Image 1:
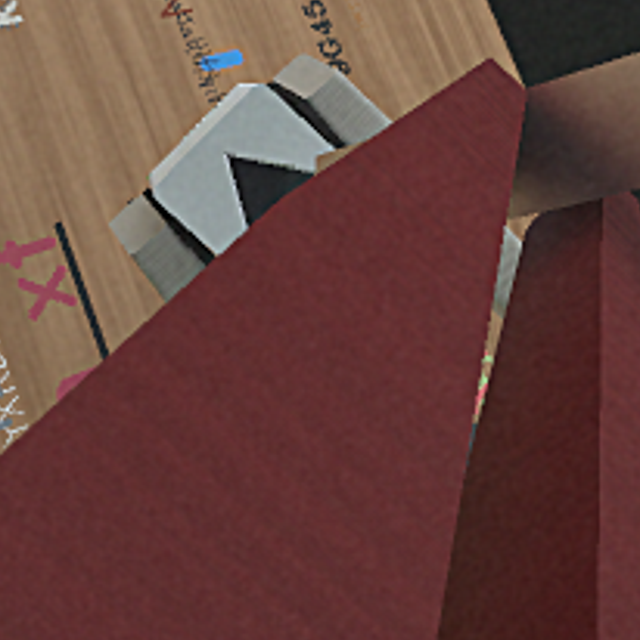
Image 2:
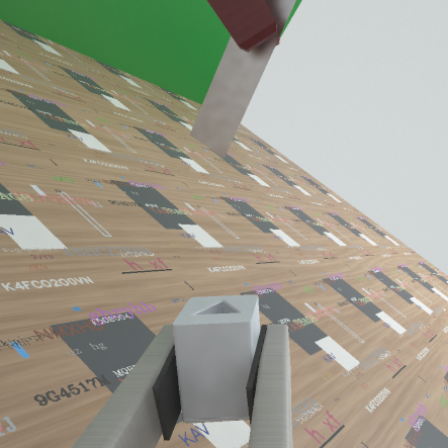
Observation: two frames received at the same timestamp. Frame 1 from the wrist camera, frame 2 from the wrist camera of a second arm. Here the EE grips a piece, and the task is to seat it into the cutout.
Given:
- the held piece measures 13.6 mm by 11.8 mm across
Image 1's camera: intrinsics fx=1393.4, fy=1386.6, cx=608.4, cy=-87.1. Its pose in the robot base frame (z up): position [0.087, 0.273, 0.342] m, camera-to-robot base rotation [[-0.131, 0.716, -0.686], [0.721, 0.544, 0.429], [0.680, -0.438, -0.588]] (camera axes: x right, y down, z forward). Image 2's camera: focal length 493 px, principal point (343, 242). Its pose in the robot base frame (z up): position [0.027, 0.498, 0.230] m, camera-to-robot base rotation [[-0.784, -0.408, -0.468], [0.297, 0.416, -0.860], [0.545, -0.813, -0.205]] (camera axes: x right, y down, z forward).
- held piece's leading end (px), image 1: (339, 214)
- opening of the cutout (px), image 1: (266, 191)
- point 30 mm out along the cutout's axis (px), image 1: (289, 207)
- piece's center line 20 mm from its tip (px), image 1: (444, 186)
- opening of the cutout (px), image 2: (218, 308)
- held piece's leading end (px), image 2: (214, 146)
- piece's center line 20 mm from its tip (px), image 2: (240, 86)
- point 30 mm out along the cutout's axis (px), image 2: (211, 220)
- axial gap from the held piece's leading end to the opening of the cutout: 53 mm
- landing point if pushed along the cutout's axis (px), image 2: (226, 310)
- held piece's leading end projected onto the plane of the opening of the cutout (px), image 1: (288, 185)

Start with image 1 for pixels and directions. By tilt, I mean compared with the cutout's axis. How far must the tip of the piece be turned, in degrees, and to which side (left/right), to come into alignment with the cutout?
28 degrees, right

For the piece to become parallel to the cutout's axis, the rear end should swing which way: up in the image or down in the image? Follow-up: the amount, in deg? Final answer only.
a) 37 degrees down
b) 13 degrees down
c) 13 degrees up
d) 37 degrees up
b

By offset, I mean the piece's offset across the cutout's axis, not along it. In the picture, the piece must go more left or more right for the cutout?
More left

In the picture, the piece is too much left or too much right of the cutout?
Too much right

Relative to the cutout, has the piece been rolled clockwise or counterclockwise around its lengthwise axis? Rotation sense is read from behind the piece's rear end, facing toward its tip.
clockwise

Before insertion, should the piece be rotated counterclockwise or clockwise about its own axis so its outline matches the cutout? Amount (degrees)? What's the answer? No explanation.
24 degrees counterclockwise

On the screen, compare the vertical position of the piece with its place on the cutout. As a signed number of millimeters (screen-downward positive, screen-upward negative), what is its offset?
-1 mm

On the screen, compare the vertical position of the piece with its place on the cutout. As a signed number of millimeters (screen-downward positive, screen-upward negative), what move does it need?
+1 mm

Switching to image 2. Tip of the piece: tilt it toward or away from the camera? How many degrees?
Toward, 18°

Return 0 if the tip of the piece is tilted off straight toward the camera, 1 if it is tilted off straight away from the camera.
1
